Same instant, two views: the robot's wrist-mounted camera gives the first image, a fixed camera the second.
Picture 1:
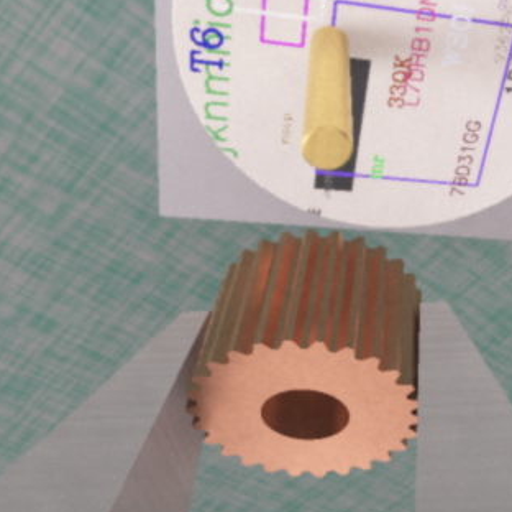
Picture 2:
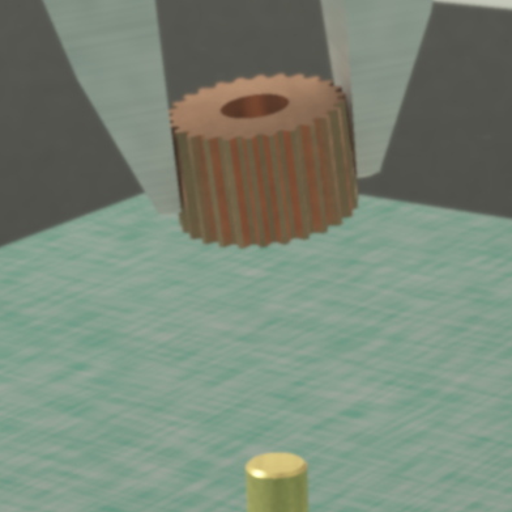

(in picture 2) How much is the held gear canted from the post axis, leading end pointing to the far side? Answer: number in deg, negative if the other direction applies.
6

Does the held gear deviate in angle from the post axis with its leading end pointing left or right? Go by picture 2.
Right

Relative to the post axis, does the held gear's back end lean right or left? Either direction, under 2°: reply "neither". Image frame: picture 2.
Left

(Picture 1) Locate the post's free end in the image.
[326, 149]

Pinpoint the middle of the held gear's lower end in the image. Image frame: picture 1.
[323, 302]

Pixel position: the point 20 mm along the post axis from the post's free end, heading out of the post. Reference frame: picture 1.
[325, 221]

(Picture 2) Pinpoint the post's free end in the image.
[276, 462]

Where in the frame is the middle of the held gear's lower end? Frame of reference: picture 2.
[269, 211]

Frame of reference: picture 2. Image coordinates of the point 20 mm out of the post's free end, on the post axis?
[272, 326]

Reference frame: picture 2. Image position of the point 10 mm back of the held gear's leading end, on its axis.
[259, 142]

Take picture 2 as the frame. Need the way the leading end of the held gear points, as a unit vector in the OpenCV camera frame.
[0.14, 0.90, 0.42]

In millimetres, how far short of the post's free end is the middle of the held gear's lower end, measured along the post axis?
36.3 mm

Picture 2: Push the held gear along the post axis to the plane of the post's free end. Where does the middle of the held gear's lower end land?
[276, 463]

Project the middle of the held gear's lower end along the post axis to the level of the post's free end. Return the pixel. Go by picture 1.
[326, 150]

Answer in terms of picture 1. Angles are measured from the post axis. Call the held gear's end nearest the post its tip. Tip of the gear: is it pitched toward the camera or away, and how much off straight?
Toward, 6°
